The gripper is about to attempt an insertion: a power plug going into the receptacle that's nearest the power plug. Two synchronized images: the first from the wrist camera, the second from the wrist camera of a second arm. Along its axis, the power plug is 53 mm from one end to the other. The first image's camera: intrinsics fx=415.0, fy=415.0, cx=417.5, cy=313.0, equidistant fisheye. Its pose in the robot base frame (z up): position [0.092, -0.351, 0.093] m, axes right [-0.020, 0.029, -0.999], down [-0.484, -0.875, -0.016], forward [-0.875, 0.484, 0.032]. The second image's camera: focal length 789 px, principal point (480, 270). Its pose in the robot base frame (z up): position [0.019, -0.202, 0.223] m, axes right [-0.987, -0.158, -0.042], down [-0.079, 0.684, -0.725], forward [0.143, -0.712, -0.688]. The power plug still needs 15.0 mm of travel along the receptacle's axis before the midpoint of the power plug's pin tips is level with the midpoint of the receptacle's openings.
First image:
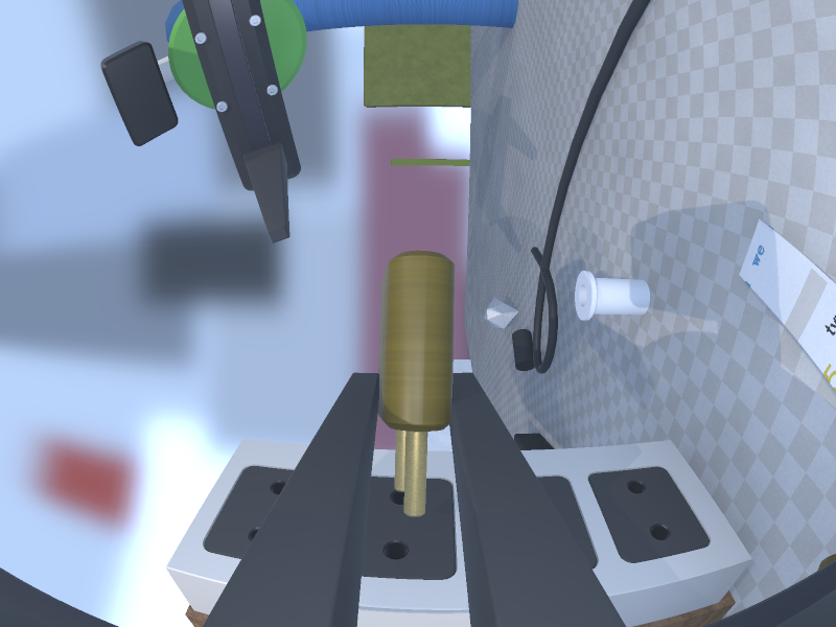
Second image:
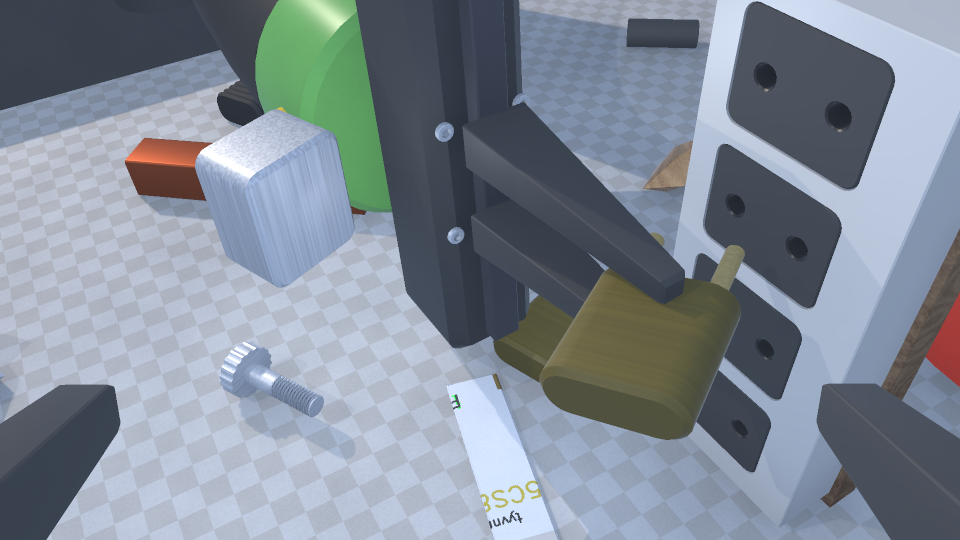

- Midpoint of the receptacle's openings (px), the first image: (398, 522)
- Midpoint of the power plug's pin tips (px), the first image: (408, 501)
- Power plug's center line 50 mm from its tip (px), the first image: (414, 281)
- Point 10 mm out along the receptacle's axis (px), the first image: (397, 495)
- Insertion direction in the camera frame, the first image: [0.00, 0.94, 0.34]
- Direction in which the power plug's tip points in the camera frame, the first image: [-0.03, 0.99, -0.16]
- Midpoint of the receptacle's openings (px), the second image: (764, 226)
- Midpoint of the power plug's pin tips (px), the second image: (695, 244)
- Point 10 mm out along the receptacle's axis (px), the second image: (733, 242)
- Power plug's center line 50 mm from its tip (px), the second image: (615, 397)
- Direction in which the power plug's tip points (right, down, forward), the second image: [0.48, -0.62, 0.62]
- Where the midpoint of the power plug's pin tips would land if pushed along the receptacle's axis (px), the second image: (741, 221)
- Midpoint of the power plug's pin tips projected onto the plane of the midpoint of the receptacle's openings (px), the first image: (408, 541)

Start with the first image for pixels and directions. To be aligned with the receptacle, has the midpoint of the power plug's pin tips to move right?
No

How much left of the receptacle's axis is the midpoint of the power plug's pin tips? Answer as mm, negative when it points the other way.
-2.5

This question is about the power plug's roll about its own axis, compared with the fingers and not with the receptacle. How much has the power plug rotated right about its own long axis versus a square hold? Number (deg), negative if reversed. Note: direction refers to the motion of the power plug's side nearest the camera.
8

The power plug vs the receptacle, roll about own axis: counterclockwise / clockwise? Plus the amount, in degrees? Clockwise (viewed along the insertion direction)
Counterclockwise, 10°

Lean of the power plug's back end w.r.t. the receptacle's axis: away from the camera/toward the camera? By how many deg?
Away, 29°

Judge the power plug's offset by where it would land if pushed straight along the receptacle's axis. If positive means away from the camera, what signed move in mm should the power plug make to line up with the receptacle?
+6.9 mm

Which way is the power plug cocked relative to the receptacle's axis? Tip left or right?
Left

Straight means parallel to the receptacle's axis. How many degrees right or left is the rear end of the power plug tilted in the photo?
3° right.
